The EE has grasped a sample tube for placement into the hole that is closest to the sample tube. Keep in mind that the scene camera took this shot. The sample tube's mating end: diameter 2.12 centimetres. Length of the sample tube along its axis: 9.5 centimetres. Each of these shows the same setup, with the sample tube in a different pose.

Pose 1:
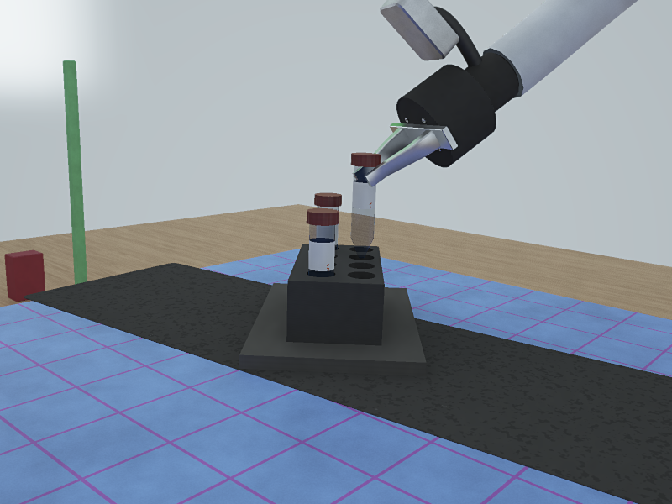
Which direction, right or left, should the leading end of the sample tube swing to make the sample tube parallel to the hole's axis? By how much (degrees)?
0°

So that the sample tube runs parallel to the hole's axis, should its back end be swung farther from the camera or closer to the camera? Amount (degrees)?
Farther, 1°

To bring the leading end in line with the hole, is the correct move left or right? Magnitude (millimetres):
0.0 mm

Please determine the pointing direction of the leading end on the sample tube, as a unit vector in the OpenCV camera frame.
[-0.04, 0.97, 0.24]

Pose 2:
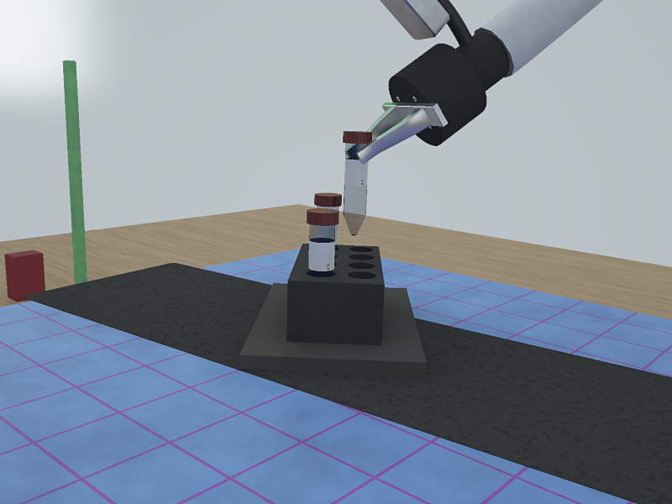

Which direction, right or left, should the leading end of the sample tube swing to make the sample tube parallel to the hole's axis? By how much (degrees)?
0°

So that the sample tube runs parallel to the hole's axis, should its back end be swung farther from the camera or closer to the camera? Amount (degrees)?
0°

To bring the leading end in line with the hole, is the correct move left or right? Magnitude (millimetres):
Right, 7.8 mm

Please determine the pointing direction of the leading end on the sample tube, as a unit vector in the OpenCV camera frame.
[-0.03, 0.98, 0.22]

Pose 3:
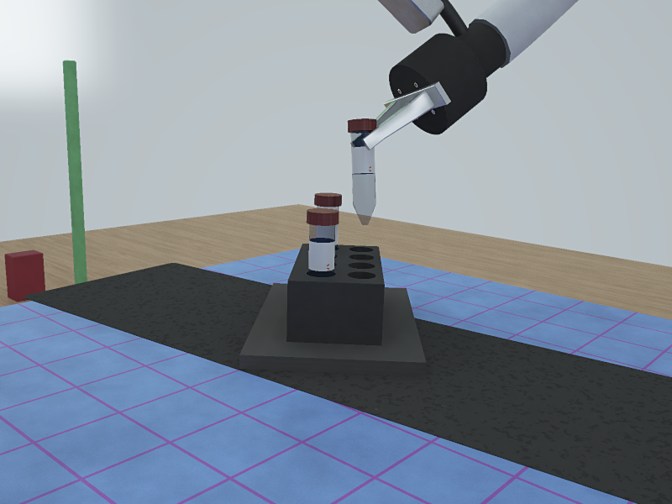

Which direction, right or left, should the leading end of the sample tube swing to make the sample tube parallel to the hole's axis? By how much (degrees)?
Left, 4°

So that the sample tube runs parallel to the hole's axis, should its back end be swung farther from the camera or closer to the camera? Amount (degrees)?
Closer, 8°

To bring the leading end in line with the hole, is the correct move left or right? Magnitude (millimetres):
Left, 2.2 mm

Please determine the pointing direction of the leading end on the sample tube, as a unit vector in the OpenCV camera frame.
[0.03, 1.00, 0.07]

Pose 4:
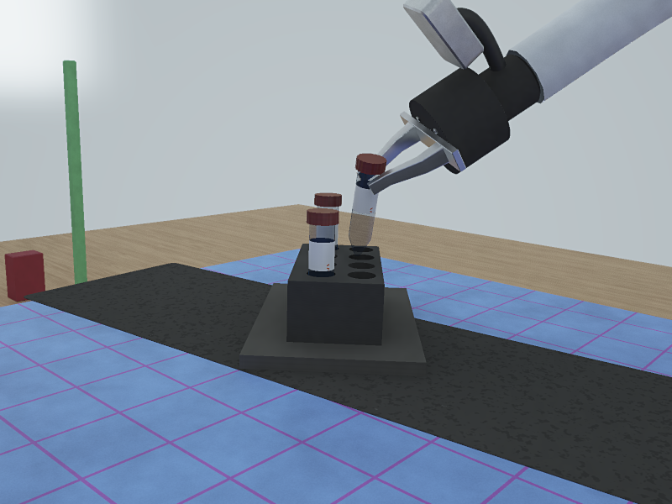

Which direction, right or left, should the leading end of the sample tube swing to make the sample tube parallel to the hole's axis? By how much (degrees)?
Right, 6°

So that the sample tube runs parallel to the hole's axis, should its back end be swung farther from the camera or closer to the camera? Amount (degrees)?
Farther, 15°

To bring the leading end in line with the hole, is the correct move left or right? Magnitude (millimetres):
Right, 4.0 mm

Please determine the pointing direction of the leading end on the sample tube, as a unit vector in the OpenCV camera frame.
[-0.12, 0.88, 0.46]

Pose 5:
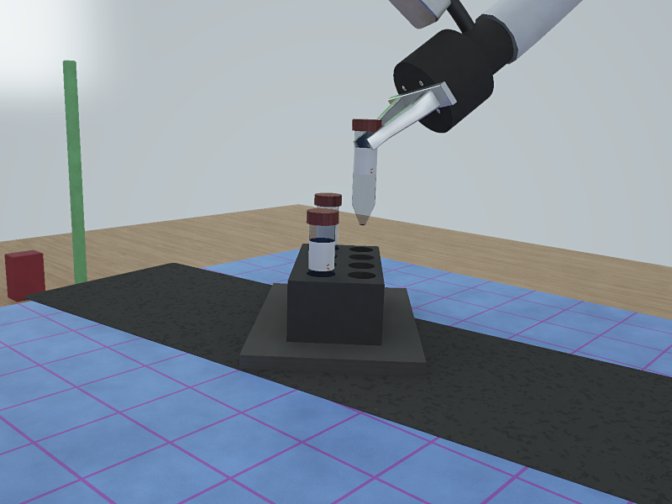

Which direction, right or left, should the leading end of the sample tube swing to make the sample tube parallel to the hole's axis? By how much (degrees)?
0°

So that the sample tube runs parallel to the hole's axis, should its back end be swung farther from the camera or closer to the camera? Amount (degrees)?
0°

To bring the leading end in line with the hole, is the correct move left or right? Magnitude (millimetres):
Right, 0.1 mm

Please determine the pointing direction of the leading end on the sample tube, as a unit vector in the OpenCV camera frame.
[-0.03, 0.98, 0.22]

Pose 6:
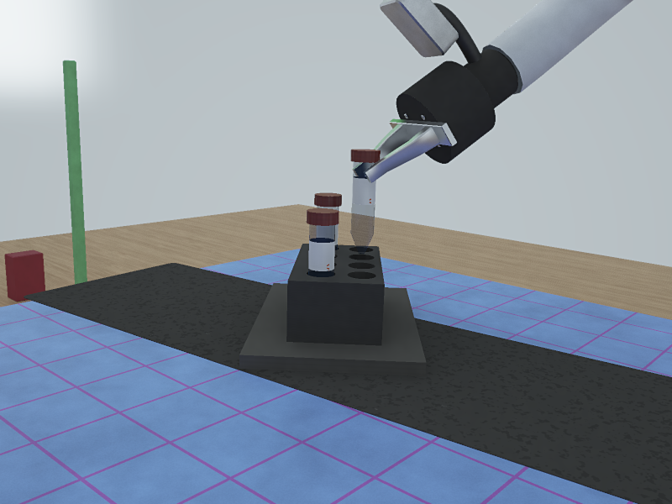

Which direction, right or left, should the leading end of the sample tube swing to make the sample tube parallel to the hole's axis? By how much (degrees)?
0°

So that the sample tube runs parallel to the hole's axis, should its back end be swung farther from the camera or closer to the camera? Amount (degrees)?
0°

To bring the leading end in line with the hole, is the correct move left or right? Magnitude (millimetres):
0.0 mm

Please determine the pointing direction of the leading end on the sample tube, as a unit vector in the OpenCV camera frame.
[-0.03, 0.98, 0.22]

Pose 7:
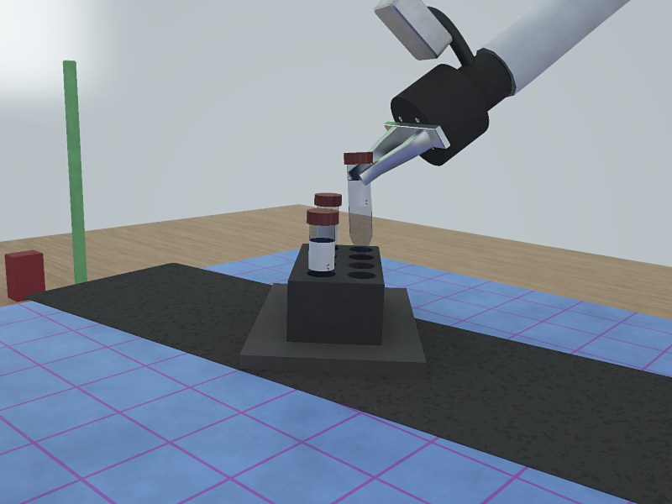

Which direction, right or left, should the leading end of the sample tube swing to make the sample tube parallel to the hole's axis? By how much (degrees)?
Left, 4°

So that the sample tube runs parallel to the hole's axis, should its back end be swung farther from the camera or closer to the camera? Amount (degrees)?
Closer, 3°

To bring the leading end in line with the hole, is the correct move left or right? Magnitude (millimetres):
Left, 0.6 mm

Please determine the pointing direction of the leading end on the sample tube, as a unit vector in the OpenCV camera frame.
[0.04, 0.99, 0.16]

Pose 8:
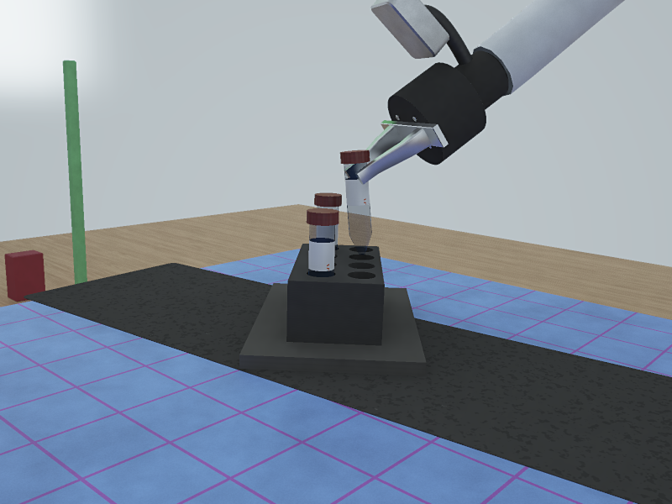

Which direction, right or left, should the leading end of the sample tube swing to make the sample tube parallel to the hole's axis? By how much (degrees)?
Left, 6°

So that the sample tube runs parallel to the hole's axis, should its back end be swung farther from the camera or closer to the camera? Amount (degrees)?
0°

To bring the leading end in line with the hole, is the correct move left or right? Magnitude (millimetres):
Left, 0.6 mm

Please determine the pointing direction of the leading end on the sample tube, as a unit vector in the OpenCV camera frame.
[0.08, 0.98, 0.20]
